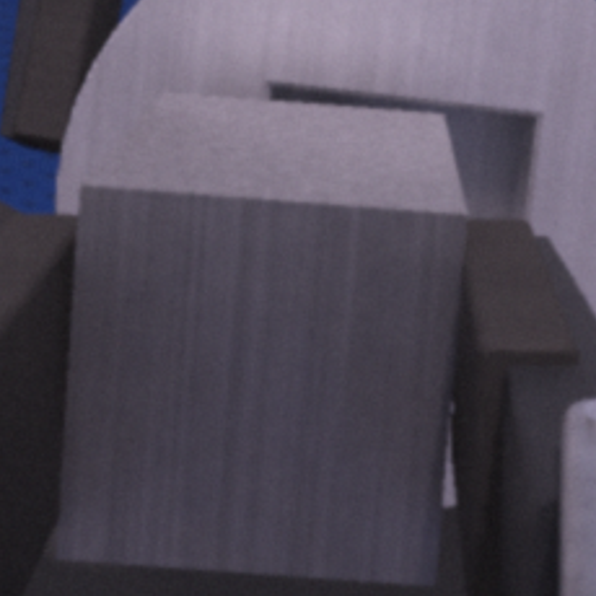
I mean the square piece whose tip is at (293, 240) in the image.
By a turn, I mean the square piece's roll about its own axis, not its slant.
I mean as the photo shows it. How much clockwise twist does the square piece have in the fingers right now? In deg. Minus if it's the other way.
3.9
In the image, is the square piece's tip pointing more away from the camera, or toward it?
Away
